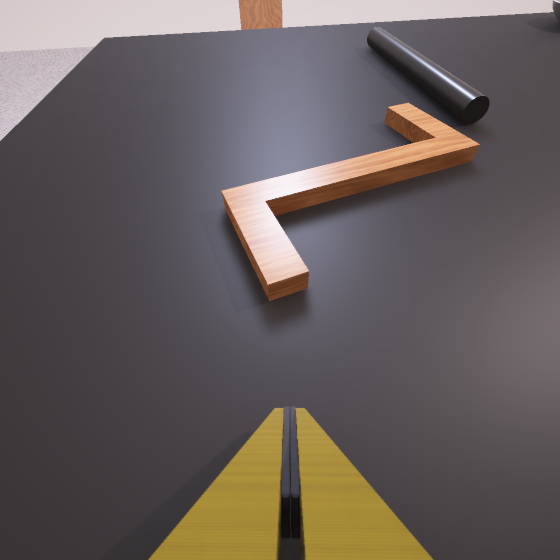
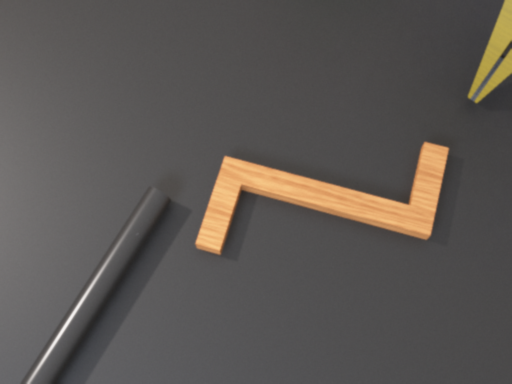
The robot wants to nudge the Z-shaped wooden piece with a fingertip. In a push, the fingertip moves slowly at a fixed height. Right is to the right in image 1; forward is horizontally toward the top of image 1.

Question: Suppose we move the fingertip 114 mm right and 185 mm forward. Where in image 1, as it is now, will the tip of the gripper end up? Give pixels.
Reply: [448, 138]

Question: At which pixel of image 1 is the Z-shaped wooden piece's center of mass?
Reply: [357, 174]

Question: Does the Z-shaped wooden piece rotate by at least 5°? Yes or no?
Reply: Yes
